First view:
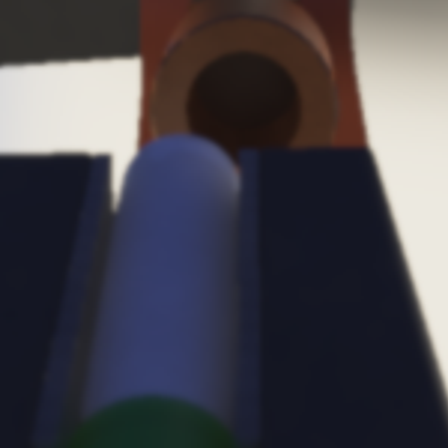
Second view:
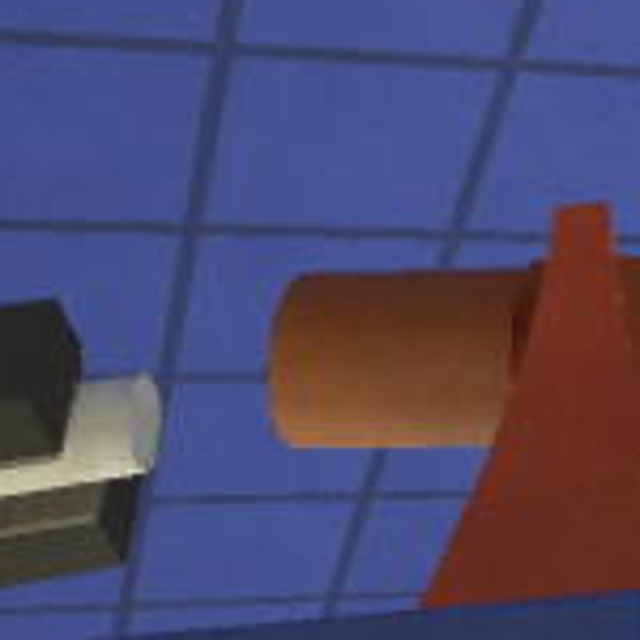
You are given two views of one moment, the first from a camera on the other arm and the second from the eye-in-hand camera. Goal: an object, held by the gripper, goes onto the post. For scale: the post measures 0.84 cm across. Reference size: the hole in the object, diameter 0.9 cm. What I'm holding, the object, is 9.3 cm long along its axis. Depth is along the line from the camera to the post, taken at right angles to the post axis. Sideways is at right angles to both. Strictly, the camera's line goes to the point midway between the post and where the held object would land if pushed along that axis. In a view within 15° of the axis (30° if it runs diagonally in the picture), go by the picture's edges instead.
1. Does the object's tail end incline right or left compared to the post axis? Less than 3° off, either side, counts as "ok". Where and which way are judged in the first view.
ok

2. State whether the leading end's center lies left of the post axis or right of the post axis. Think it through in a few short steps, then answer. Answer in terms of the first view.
Leading end at (243, 109), post at (180, 192)
Gap along the axis ≈ 15.5 mm
Pushed straight on, it lands at (243, 180)
Its miss has a component of 62.1 px right
Scale that way ≈ 14.41 px/mm
Offset = 62.1 / 14.41 = 4.3 mm
Final answer: right

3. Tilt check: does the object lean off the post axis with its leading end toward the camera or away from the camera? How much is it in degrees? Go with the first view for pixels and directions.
toward, 10°

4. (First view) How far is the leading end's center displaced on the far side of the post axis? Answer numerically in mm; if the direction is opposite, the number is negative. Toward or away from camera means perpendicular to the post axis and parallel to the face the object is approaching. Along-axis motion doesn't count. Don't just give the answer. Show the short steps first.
The first view: leading end at (243, 109), post at (180, 192)
The second view: leading end at (298, 358), post at (144, 421)
Let g be the gap along the axis, d the offset away from the first view's camera, and s the offset to the right in the first view
s ≈ 4.3 mm
In the first view it looks 6.7 mm out along the axis: 0.35 g - 0.93 d + 0.04 s = 6.7
In the second view it looks 13.5 mm out along the axis: 0.94 g - 0.18 d - 0.3 s = 13.5
Solving: g = 15.5 mm, d = -1.2 mm
Final answer: -1.2
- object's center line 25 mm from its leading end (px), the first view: (248, 67)
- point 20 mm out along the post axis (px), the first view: (188, 102)
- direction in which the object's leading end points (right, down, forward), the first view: [-0.01, 0.01, -1.00]
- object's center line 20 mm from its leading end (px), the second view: (510, 355)
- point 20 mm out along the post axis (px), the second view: (357, 386)
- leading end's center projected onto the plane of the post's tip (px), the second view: (131, 385)

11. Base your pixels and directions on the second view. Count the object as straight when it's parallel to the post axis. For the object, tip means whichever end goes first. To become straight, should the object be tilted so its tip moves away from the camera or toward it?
It should be tilted so its tip moves toward the camera.

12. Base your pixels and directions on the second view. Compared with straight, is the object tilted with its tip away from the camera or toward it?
It's tilted with its tip away from the camera.

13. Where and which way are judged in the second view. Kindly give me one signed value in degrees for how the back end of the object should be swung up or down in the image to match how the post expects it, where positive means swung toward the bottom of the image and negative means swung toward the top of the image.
-8°
